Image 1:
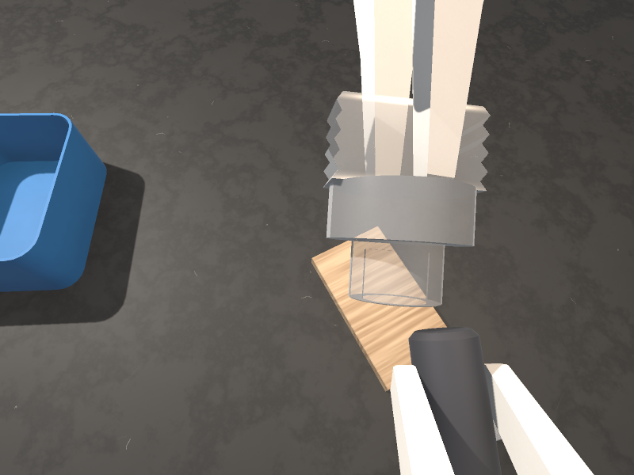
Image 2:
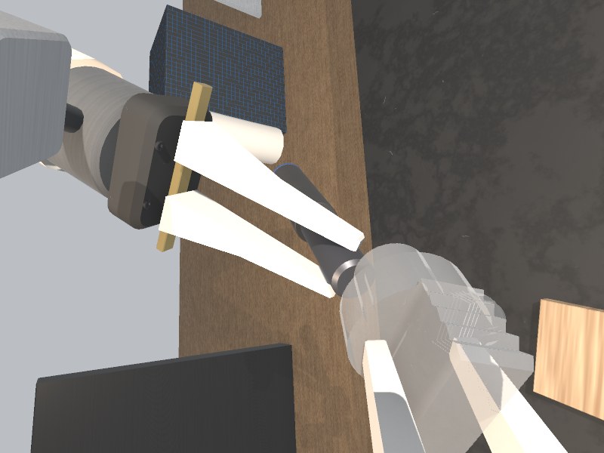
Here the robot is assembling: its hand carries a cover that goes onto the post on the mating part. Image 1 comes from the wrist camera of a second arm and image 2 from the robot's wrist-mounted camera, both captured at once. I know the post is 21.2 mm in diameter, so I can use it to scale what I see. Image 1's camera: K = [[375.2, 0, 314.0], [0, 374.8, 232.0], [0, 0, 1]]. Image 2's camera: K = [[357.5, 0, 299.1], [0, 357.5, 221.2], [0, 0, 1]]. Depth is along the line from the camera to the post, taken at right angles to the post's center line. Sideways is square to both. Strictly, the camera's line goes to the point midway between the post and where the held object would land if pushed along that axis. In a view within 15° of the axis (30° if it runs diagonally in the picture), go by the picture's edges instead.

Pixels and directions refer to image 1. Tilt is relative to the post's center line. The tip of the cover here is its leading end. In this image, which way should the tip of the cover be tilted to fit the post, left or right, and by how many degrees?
Right, 10 degrees

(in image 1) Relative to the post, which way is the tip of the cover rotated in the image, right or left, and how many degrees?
Left, 10 degrees

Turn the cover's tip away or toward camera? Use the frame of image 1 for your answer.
toward

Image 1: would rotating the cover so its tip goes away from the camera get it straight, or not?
no

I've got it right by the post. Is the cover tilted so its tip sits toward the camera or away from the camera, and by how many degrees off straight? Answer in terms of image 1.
Tip away from the camera, 6°

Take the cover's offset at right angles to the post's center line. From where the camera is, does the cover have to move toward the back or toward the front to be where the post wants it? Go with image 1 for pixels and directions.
front

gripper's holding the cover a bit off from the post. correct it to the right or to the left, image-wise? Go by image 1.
to the right

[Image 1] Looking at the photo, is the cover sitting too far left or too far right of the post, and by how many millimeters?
Too far left, 14 mm
